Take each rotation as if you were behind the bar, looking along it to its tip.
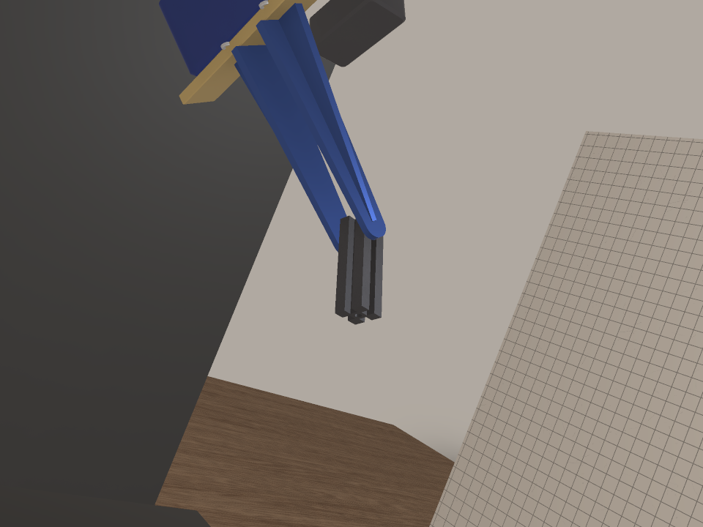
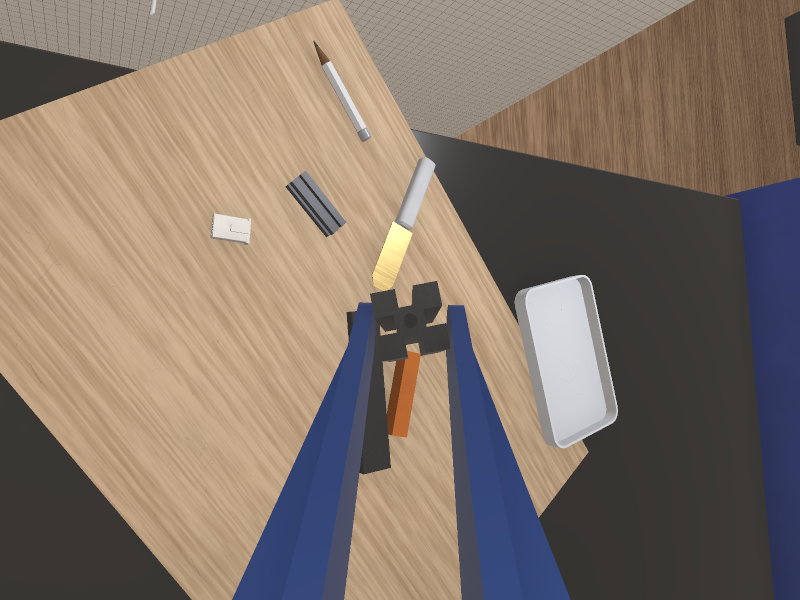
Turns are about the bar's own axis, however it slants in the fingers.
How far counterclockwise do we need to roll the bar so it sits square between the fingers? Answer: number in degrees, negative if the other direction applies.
-13

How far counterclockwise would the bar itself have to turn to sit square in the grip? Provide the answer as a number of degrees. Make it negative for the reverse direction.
-13
